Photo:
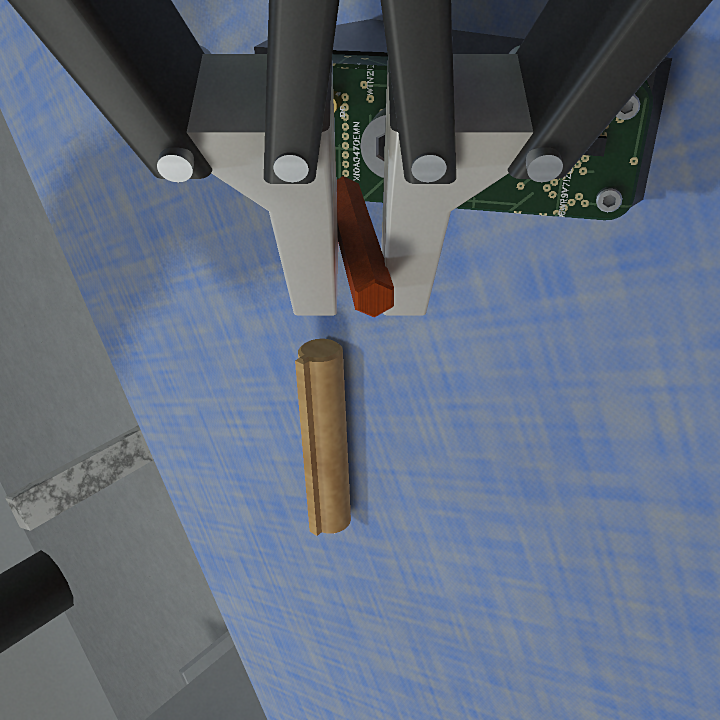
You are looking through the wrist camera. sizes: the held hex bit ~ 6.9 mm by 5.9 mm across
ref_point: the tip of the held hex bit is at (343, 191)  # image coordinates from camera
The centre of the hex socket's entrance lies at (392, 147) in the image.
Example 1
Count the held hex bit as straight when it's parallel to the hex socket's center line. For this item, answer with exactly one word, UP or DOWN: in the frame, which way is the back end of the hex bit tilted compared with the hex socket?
DOWN
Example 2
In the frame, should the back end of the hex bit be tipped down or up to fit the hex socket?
up
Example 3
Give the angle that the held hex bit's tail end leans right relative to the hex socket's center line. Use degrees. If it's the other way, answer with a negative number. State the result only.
20.6
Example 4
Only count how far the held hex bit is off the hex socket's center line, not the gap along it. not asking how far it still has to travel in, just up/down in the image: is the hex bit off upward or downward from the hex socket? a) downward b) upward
a
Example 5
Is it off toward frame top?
No
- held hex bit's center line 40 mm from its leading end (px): (374, 299)
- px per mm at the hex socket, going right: 4.5
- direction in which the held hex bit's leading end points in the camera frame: [-0.14, -0.58, 0.80]
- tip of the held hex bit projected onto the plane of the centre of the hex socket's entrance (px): (370, 154)
